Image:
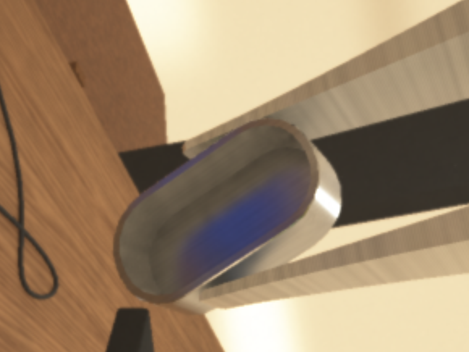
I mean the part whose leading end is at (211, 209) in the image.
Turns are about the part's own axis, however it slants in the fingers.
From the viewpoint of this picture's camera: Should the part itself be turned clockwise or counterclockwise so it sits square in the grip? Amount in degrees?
clockwise, 18°
